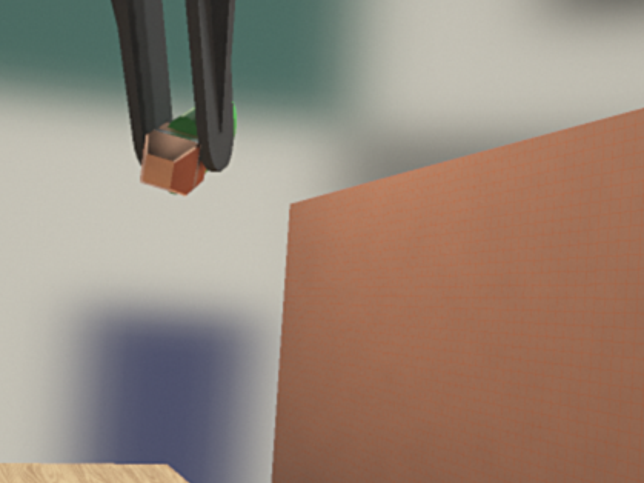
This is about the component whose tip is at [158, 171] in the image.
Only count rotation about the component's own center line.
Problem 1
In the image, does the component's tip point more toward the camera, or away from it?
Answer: toward
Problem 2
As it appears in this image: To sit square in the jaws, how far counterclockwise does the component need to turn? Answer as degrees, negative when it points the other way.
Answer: +15
